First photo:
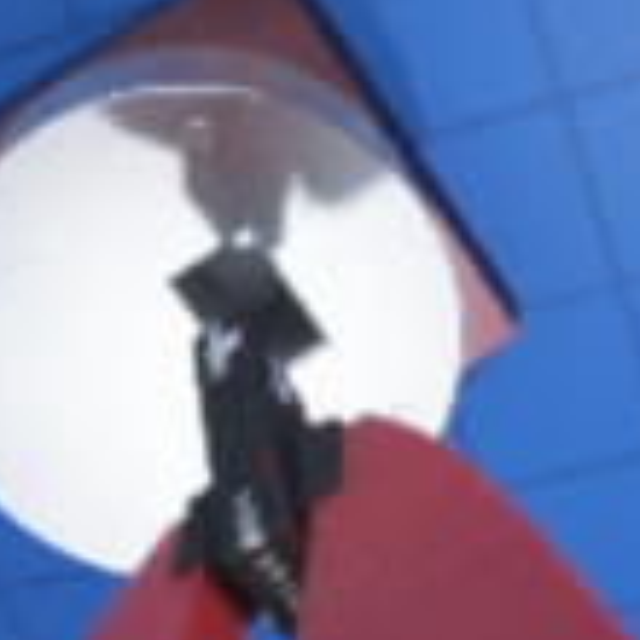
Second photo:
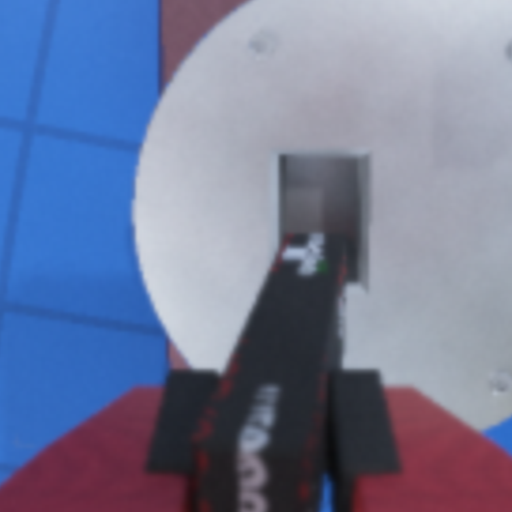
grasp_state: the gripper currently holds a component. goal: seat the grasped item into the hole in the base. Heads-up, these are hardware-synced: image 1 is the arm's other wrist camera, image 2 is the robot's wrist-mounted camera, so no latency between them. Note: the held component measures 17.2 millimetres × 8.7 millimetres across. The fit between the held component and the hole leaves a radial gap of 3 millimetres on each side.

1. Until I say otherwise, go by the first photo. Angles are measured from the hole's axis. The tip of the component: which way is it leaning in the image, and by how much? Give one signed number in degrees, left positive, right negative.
3°

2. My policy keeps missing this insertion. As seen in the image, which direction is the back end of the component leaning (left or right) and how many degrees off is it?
Right, 3 degrees

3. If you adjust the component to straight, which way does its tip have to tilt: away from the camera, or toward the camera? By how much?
Toward the camera, 2 degrees

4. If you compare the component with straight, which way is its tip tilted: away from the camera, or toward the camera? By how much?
Away from the camera, 2 degrees

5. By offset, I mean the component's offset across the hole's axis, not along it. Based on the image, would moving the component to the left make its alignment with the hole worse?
Yes

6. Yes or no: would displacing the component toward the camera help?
No
